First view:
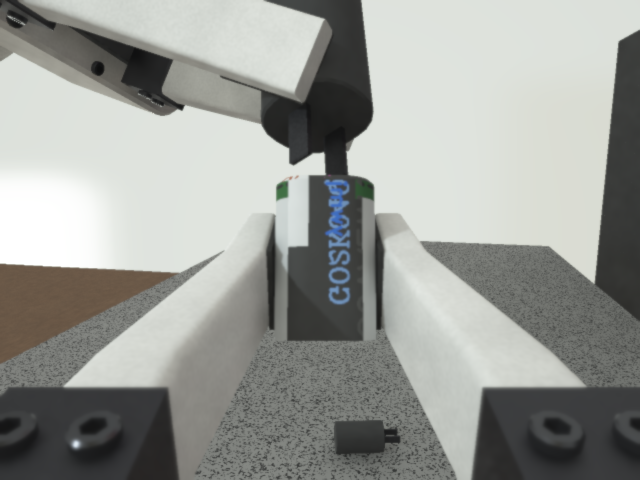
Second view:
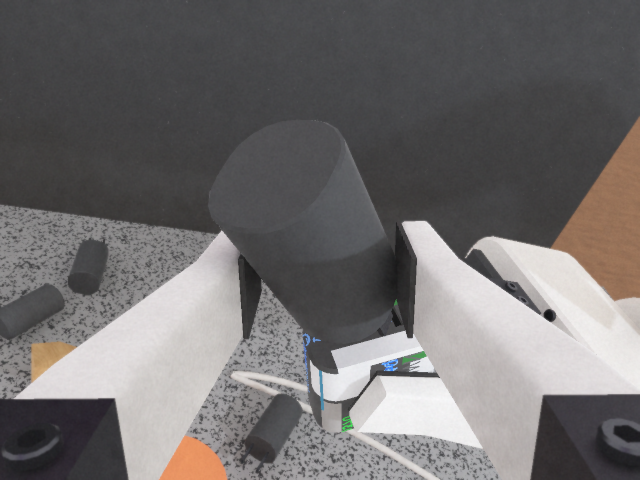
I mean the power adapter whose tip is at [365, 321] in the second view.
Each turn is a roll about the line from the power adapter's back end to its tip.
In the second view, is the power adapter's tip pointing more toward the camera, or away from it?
away

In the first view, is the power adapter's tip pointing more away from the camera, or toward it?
toward

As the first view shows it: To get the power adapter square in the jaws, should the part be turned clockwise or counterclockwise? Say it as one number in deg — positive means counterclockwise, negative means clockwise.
-24
